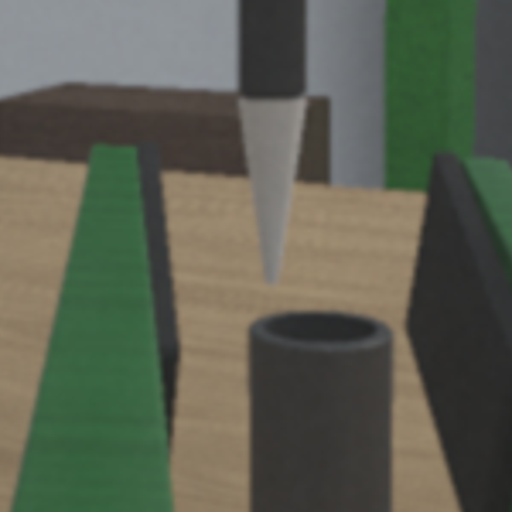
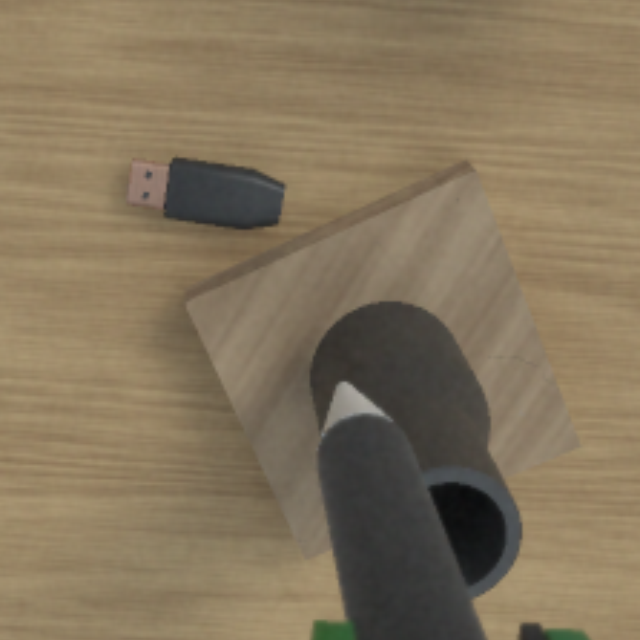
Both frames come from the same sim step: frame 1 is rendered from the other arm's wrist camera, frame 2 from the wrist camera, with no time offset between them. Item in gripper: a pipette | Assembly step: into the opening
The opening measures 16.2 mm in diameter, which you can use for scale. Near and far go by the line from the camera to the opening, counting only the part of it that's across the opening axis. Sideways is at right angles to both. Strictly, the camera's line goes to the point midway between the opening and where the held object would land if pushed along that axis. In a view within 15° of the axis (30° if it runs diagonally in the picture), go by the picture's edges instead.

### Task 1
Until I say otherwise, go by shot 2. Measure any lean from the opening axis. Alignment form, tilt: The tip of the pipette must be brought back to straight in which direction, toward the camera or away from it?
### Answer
The tip must be brought back 2.6° toward the camera.
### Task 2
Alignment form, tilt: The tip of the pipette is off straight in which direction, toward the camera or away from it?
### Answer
The tip is off straight by 2.6° away from the camera.
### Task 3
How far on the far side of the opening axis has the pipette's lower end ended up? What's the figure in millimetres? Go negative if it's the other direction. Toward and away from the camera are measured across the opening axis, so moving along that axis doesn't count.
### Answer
-24.8
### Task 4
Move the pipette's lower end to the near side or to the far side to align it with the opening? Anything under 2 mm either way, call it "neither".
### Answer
Far side
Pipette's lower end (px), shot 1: (271, 283)
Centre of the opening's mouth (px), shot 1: (320, 327)
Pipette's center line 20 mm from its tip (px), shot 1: (271, 157)
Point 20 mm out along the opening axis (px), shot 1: (320, 190)
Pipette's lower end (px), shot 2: (343, 389)
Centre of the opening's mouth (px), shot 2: (446, 538)
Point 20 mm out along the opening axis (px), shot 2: (470, 601)
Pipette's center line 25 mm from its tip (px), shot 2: (360, 445)
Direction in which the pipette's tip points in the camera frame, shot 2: [0.03, -0.37, 0.93]
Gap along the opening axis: 0.2 mm
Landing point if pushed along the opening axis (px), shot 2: (343, 389)
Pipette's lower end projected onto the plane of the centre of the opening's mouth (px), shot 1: (271, 284)
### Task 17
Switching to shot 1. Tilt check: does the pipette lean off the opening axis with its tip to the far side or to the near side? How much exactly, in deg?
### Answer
Near side, 2.6°
